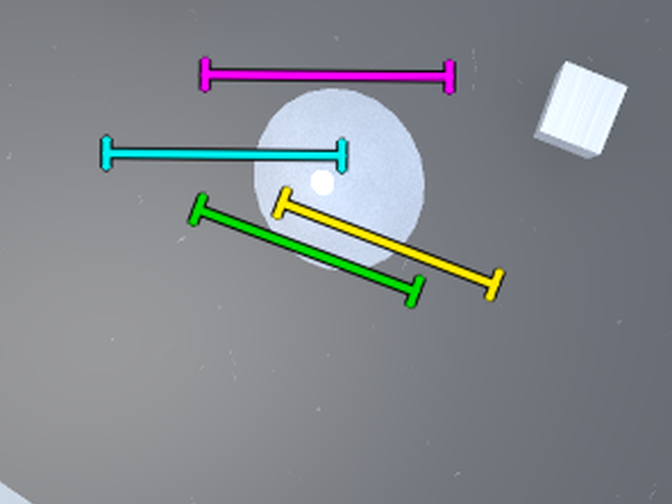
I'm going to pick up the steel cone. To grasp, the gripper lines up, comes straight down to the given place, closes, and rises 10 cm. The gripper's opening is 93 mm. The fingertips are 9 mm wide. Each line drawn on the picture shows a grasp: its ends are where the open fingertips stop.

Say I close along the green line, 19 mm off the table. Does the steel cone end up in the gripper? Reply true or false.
false
